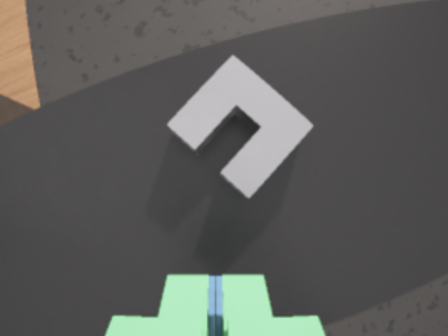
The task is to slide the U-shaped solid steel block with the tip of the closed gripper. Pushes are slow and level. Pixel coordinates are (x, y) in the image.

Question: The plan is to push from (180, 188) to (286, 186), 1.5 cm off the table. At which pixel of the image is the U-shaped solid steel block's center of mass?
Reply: (242, 125)

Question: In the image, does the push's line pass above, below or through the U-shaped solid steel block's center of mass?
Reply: Below it

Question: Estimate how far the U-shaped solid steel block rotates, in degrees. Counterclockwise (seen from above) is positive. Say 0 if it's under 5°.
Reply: 32
